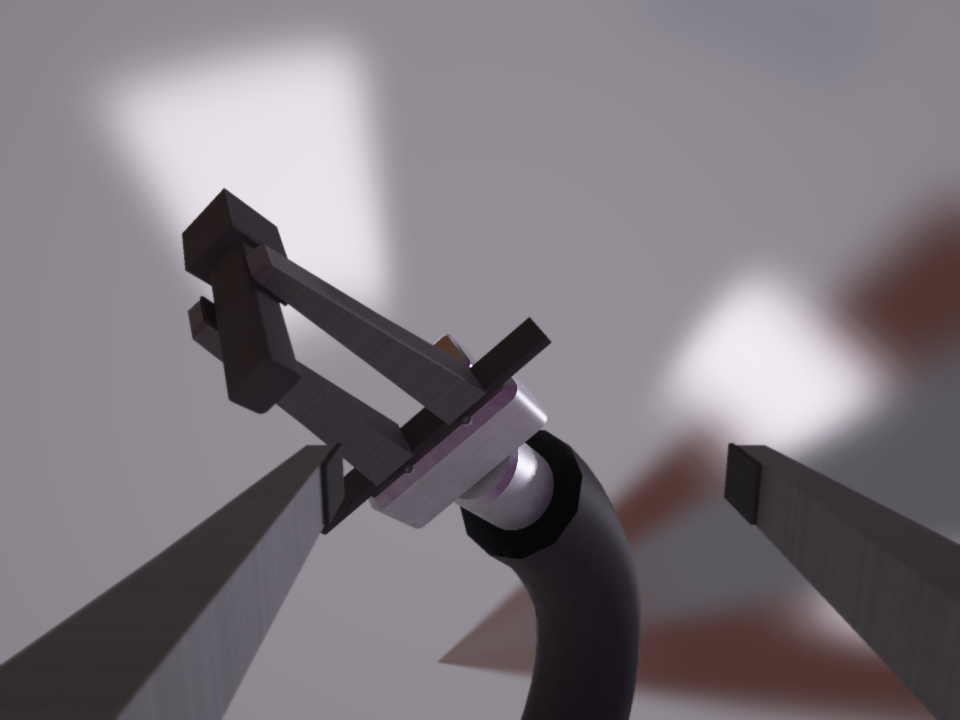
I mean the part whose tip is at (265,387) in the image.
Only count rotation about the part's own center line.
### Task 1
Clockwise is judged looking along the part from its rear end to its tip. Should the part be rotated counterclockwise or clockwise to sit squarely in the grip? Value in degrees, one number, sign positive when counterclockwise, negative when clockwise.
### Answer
4
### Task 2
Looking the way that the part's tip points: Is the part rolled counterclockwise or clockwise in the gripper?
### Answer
clockwise
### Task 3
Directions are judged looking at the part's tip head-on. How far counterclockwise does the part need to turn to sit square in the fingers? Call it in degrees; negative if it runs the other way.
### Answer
-4
